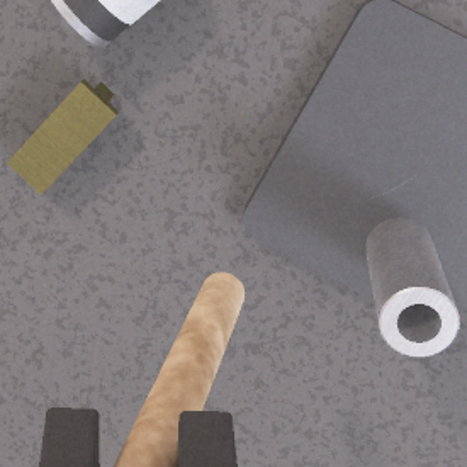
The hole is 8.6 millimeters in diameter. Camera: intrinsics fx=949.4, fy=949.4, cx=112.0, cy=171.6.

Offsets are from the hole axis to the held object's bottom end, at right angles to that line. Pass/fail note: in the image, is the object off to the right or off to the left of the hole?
Off to the left

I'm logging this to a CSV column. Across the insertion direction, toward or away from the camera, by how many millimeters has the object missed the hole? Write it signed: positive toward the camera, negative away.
16

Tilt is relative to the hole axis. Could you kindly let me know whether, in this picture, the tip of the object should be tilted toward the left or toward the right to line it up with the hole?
The tip should be tilted toward the left.

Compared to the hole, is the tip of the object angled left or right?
Right.

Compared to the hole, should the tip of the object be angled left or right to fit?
Left.
